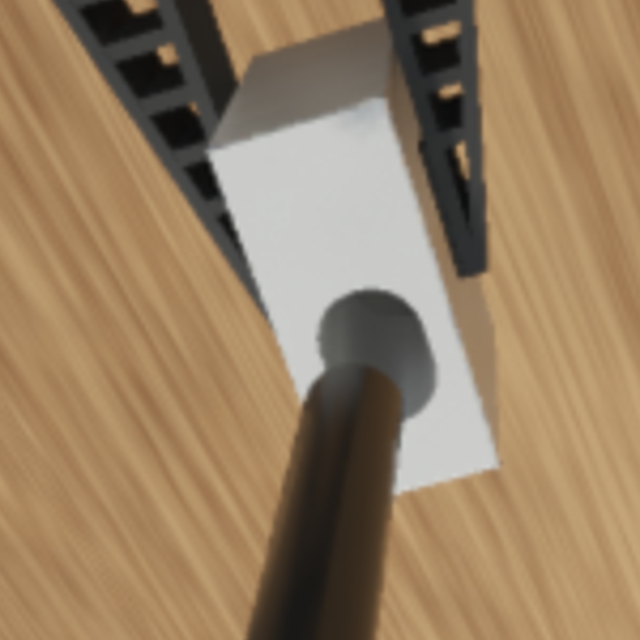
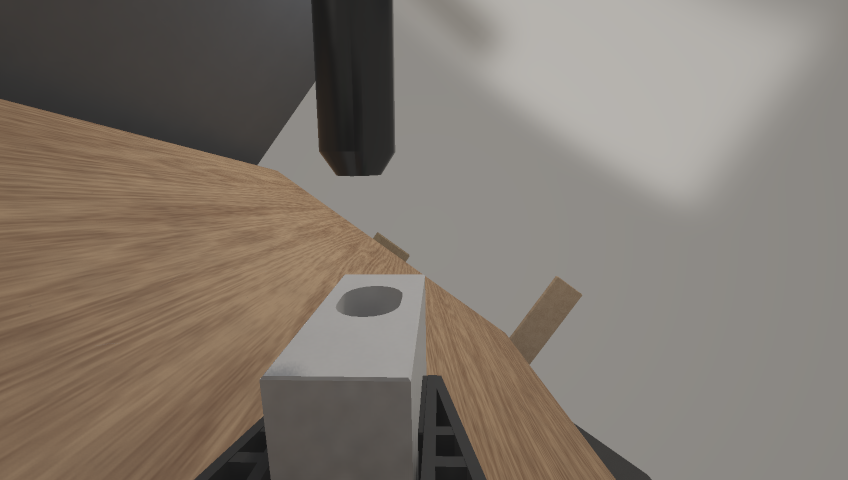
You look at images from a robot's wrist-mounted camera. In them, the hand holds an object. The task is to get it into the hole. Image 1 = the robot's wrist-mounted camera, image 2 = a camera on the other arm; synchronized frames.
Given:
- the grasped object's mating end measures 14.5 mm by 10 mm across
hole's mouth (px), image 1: x=377, y=358
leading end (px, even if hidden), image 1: x=351, y=413
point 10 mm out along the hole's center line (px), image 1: x=373, y=393
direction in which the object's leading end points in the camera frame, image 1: [0.03, -0.50, 0.87]
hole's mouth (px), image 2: x=370, y=299
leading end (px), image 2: x=359, y=175
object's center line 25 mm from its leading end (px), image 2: x=354, y=20
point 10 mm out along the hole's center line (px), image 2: x=368, y=252
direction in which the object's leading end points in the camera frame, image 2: [0.00, 0.98, 0.21]
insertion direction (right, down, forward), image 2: [0.01, 0.98, 0.21]
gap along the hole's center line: 25.3 mm
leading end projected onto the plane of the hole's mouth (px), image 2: x=365, y=308
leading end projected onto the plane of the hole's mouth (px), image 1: x=365, y=320
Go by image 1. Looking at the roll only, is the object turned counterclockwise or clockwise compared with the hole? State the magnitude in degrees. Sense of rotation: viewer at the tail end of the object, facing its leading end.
clockwise, 32°
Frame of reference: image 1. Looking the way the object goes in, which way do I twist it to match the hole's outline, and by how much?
Counterclockwise, 32°
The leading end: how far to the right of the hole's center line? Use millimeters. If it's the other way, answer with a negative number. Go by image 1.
-2.0
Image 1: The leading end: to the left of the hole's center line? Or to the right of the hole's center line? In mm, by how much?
left, 2.0 mm
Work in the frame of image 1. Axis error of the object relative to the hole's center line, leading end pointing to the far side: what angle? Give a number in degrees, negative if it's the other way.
0
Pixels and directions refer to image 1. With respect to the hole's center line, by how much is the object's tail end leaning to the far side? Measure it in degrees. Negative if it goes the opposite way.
0
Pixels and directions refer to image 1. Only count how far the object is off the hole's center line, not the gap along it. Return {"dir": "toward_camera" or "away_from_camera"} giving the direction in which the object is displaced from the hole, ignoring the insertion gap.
{"dir": "toward_camera"}
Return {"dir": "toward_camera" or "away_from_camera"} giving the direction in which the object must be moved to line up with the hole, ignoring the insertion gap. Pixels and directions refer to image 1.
{"dir": "away_from_camera"}
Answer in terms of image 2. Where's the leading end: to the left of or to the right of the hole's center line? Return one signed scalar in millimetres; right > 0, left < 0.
-1.0
